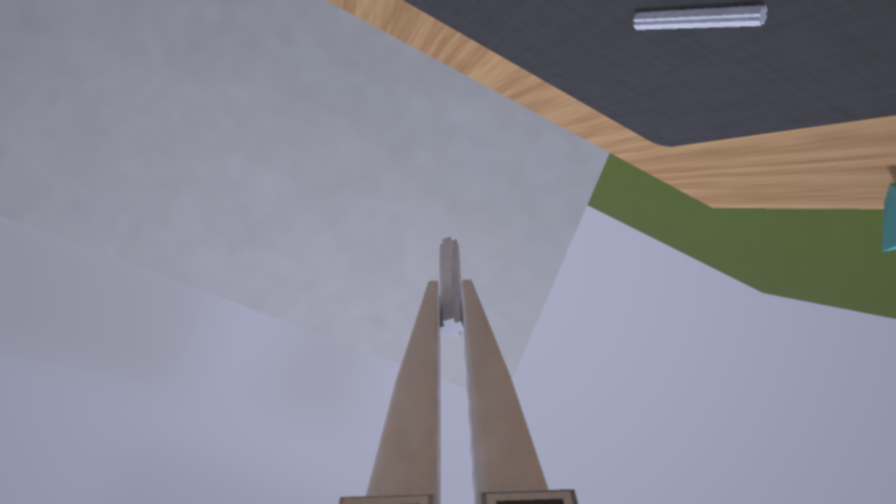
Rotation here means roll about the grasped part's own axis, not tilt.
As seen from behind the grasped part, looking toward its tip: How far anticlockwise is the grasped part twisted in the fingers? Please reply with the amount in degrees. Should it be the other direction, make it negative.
16.9
